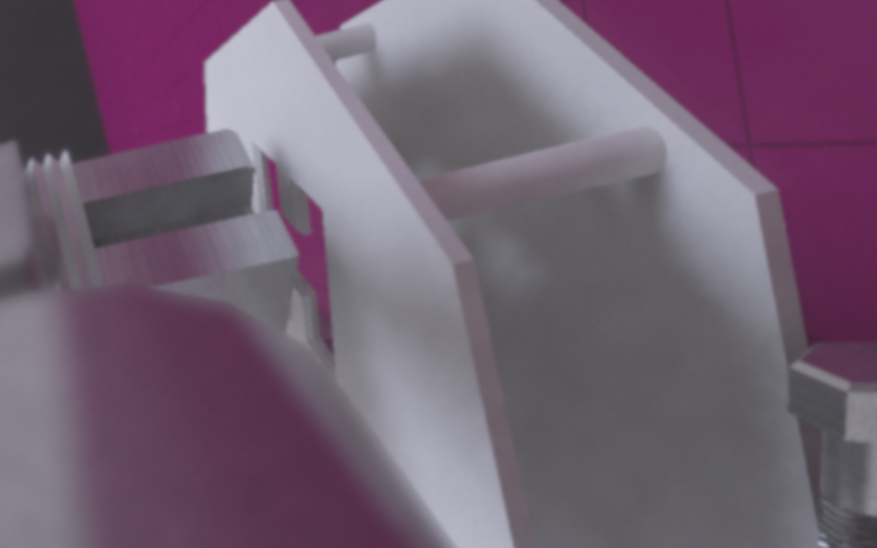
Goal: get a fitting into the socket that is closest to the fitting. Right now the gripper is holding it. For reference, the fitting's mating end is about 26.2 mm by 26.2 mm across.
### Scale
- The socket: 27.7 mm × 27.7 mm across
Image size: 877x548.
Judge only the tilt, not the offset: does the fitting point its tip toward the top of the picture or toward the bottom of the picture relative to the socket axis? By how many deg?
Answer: 1° down

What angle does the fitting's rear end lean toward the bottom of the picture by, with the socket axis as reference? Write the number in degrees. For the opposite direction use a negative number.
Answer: -1

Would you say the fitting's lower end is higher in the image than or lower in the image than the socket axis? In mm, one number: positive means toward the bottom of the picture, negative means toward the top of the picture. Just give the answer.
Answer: -2.7

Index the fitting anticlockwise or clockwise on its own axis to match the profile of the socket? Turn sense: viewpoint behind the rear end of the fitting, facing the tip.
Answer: Anticlockwise

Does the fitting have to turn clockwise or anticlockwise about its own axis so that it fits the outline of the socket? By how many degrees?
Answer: 23° anticlockwise

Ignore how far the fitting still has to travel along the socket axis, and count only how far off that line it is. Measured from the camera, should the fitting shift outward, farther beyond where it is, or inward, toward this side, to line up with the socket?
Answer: Outward

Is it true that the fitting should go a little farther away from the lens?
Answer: Yes

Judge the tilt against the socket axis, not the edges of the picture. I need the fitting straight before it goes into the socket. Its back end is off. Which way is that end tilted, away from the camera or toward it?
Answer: Toward the camera.

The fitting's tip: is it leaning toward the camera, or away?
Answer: away
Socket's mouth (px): [291, 255]
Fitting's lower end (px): [259, 245]
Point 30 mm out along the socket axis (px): [106, 299]
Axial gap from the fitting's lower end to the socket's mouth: 5.6 mm
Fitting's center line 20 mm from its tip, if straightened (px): [130, 276]
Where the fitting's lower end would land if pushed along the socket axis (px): [296, 236]
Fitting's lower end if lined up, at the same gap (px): [256, 264]
